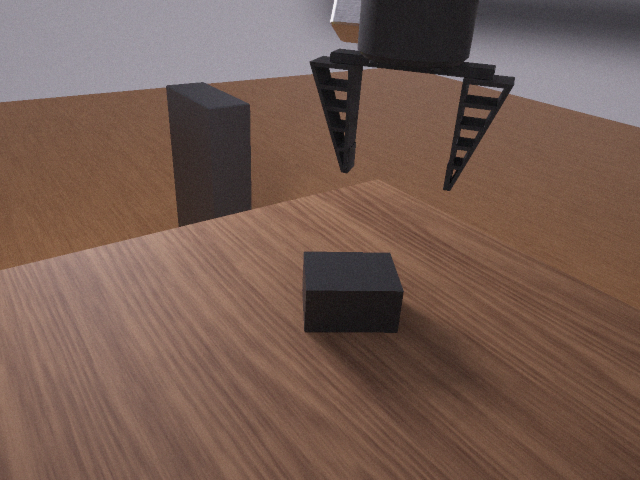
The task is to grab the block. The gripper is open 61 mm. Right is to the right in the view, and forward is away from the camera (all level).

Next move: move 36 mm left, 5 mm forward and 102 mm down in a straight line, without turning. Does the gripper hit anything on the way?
Yes
